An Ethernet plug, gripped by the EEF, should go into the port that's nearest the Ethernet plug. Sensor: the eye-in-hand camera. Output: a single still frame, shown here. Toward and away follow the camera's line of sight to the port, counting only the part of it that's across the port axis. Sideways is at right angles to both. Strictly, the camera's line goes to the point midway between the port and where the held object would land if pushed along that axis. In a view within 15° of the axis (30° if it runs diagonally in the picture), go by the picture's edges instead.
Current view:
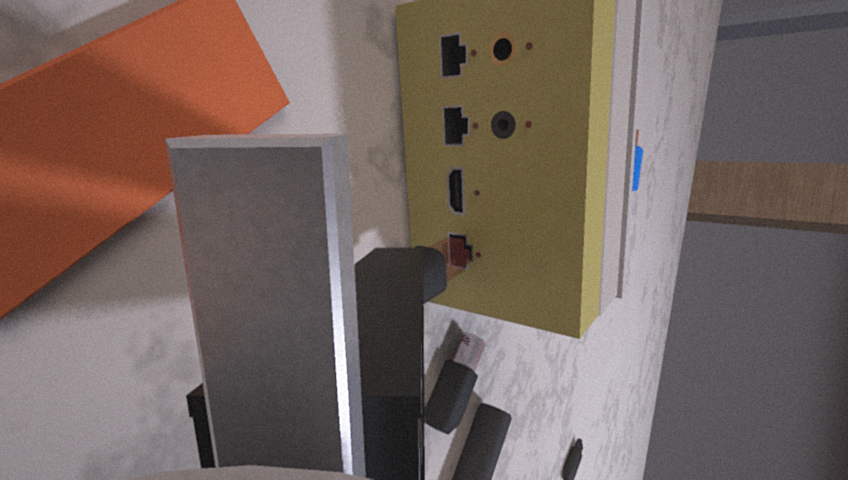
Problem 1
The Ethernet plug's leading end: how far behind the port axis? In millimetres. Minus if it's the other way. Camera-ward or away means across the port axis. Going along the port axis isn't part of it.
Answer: -1.2
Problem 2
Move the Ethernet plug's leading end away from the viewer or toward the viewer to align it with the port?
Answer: away
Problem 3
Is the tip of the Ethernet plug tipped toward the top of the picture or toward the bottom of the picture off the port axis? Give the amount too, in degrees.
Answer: up, 1°
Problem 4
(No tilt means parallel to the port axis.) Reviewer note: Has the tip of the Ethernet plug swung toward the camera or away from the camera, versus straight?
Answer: The tip has swung 4° toward the camera.
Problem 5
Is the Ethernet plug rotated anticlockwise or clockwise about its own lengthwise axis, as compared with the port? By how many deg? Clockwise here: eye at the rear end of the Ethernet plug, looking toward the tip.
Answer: clockwise, 2°
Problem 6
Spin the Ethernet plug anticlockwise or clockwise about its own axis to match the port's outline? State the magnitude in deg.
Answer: anticlockwise, 2°
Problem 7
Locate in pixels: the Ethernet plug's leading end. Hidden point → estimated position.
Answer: (456, 253)
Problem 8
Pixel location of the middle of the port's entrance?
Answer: (457, 250)
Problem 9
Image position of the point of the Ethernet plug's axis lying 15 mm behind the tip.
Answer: (430, 268)
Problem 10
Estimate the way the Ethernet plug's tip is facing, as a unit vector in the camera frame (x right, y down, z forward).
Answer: [0.62, -0.30, 0.72]
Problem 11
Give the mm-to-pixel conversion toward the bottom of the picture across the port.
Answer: 2.8
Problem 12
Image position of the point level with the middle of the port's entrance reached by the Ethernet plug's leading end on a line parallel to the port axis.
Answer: (461, 251)
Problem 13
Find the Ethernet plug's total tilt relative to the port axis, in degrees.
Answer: 4°
